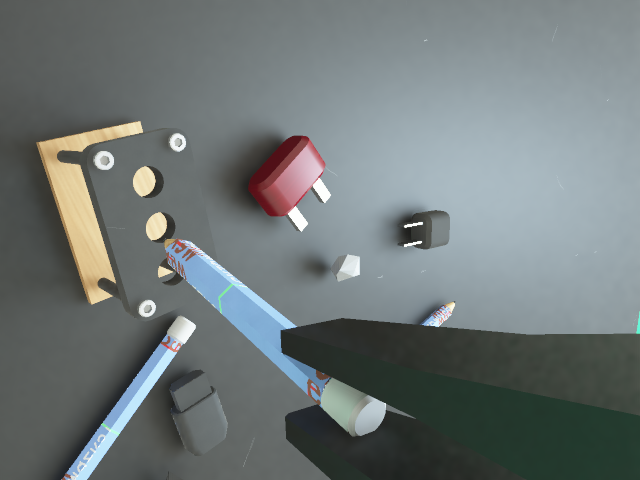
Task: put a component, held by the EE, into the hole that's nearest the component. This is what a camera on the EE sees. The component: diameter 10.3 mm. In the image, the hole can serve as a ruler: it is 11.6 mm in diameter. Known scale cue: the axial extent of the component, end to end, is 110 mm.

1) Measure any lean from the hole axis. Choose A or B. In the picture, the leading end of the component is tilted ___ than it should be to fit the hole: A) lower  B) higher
B
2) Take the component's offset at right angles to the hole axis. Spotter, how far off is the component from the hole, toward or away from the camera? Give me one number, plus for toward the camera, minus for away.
+3 mm
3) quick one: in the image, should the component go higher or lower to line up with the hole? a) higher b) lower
a
